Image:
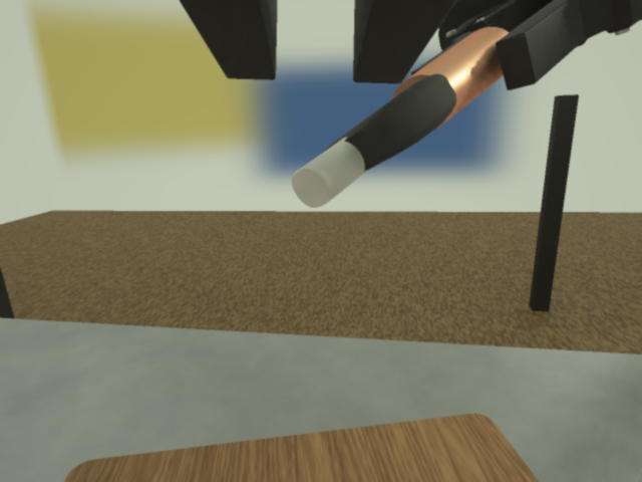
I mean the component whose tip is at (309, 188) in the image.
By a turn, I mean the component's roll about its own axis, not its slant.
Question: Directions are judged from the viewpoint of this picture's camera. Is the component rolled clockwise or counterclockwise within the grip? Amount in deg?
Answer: 15.0° counterclockwise
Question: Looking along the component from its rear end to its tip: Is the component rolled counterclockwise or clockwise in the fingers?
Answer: Clockwise
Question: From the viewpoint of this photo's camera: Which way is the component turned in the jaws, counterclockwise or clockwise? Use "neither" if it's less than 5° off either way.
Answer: Counterclockwise
